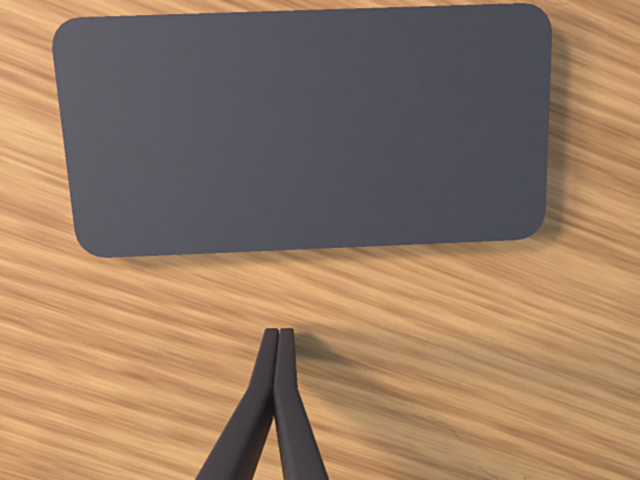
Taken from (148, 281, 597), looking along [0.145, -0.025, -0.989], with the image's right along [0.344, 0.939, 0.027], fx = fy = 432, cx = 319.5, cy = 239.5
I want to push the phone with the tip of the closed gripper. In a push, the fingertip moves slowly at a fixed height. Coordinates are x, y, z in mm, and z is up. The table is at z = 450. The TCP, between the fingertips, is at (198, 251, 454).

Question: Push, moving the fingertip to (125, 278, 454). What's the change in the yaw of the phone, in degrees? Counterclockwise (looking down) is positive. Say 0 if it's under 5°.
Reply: -19
